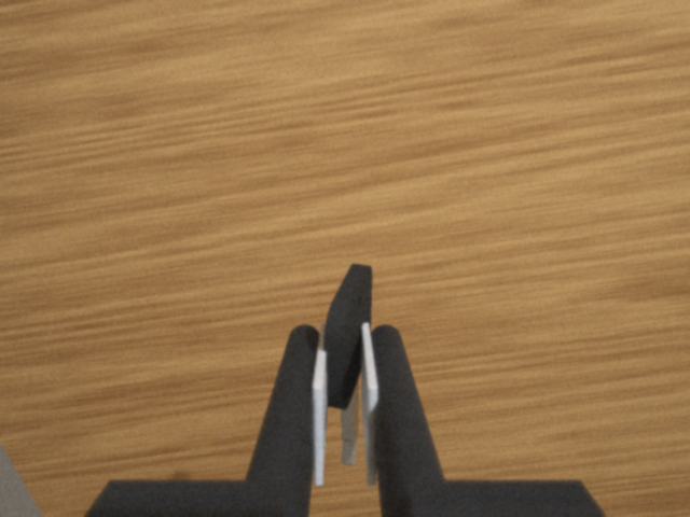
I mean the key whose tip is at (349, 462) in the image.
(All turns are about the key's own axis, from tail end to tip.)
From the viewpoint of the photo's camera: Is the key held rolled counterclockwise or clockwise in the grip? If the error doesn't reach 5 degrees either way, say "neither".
Clockwise

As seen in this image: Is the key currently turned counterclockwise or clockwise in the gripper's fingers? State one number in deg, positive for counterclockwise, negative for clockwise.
-15

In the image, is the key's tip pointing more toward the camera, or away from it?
Away

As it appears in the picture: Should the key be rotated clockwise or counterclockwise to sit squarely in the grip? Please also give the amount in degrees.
Counterclockwise, 15 degrees
